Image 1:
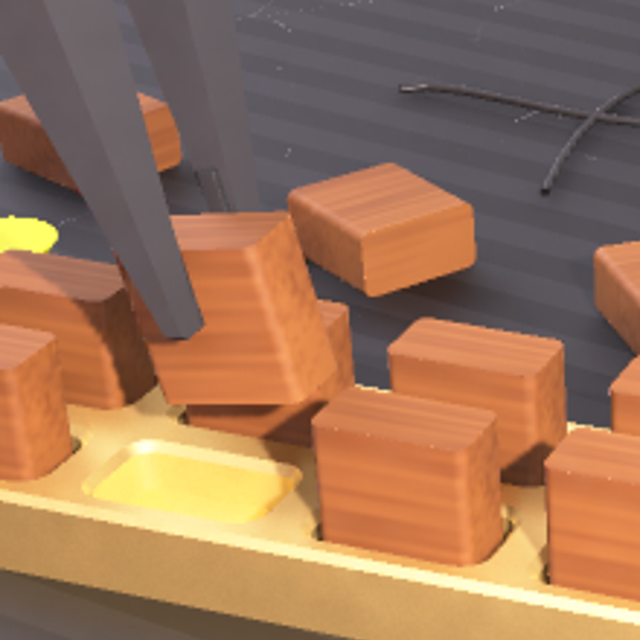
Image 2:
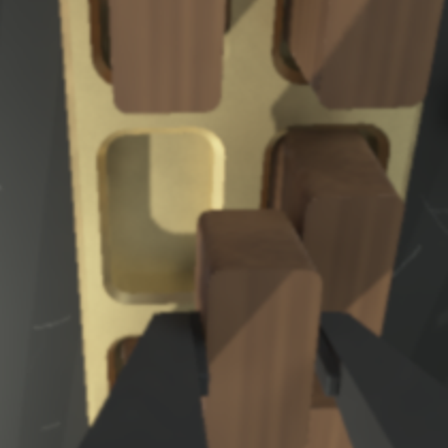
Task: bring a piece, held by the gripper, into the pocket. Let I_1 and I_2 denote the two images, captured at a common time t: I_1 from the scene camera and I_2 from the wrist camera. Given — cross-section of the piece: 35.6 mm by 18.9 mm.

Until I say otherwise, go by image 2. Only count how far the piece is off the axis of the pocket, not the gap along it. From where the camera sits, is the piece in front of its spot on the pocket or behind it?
behind
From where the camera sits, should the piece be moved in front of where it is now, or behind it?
in front
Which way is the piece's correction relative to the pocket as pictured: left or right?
Left
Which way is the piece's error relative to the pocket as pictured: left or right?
Right
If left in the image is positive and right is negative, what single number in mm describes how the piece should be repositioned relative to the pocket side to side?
+14.4 mm
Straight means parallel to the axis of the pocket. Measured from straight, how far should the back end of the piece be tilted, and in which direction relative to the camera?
12°, away from the camera
